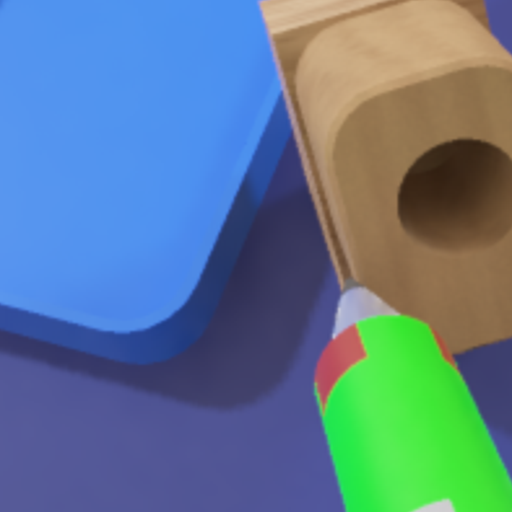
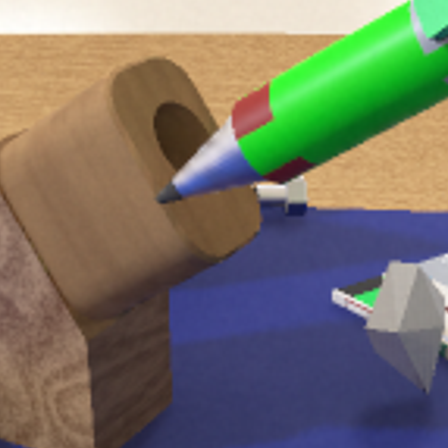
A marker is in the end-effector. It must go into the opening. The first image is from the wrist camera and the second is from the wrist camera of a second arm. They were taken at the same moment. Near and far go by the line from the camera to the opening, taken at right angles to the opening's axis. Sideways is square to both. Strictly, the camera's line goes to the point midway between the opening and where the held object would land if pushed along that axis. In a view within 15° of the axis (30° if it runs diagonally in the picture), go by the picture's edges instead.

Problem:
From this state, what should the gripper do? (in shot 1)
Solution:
Move the marker 18.7 mm right and 4.3 mm towards the camera. Then guide it straight in.
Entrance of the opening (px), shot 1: [460, 199]
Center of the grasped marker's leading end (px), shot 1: [350, 283]
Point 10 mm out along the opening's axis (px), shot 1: [478, 227]
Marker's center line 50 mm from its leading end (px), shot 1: [424, 489]
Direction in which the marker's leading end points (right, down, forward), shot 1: [-0.13, -0.40, 0.91]
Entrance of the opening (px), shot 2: [185, 141]
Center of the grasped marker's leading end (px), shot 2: [158, 200]
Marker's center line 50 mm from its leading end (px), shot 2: [372, 80]
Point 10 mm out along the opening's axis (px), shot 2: [222, 119]
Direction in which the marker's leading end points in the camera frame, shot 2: [-0.75, 0.35, 0.56]
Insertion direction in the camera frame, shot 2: [-0.75, 0.35, 0.56]
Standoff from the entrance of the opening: 0.1 mm
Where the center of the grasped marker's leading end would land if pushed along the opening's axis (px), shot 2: [158, 200]
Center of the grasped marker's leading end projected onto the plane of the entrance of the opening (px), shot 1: [350, 283]
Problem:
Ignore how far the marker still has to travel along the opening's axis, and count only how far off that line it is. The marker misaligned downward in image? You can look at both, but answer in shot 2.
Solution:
Yes
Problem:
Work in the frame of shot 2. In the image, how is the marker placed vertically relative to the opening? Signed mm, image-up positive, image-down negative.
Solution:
-7.2 mm
